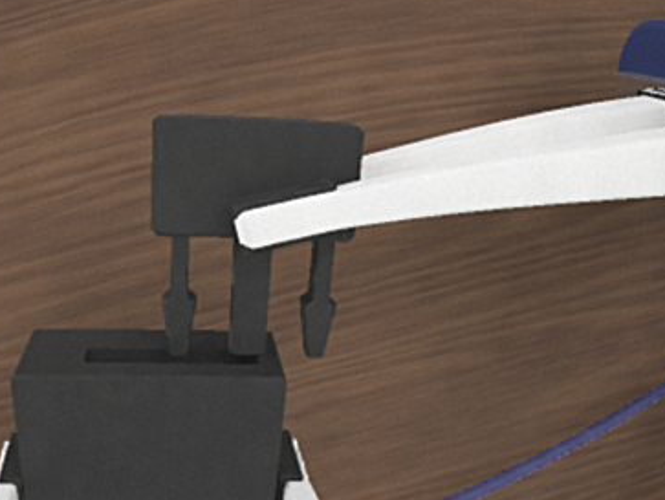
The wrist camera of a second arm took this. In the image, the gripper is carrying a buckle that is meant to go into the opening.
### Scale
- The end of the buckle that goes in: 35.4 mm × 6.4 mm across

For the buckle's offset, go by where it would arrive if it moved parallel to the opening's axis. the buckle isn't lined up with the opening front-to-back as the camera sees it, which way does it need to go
forward, toward the camera

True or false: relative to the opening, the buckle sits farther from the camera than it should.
True

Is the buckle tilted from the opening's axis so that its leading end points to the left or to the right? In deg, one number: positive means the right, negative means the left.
0
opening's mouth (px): x=171, y=355
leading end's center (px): x=246, y=349
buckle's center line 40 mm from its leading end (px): x=256, y=159
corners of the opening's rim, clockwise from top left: x=86, y=348, x=256, y=350, x=259, y=364, x=82, y=362
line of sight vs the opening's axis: 65°
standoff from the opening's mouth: 0.7 mm
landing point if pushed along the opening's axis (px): x=246, y=353
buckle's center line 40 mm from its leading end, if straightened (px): x=256, y=159
